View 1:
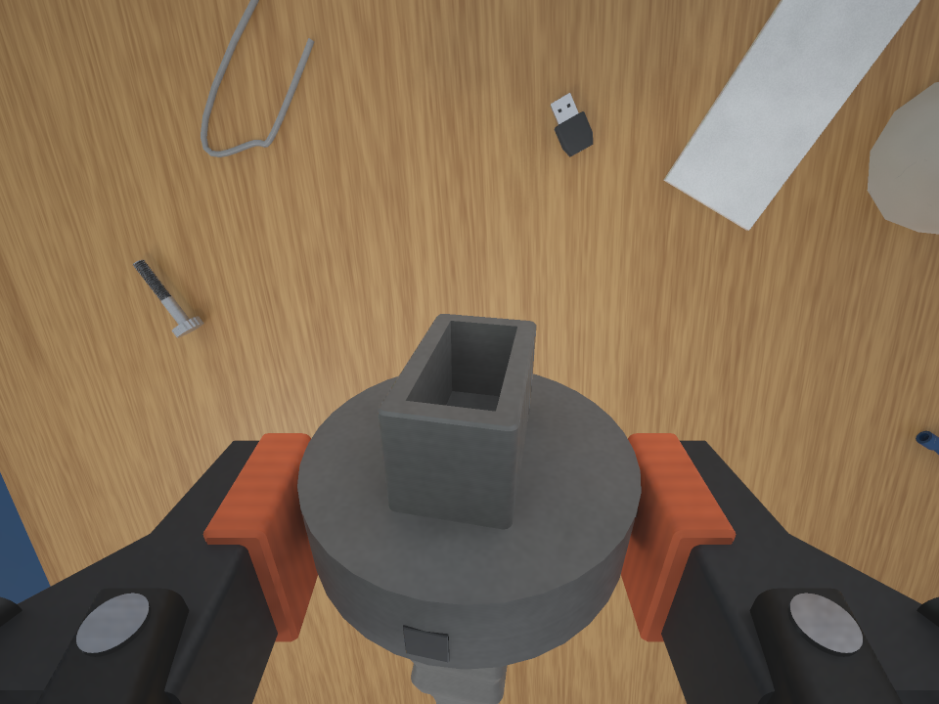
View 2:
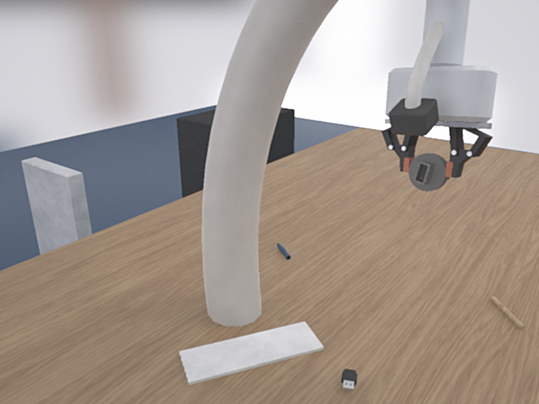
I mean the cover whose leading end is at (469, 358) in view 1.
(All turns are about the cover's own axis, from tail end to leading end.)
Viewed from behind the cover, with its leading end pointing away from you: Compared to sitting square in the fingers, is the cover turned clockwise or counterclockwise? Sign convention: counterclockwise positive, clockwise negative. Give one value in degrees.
+11

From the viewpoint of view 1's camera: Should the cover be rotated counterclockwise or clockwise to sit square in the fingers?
counterclockwise

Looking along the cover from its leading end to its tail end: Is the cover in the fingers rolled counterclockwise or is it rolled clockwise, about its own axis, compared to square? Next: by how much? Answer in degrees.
clockwise, 11°

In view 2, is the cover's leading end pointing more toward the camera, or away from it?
toward

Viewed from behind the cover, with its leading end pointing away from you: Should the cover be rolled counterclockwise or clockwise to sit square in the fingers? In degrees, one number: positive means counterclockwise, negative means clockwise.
-11
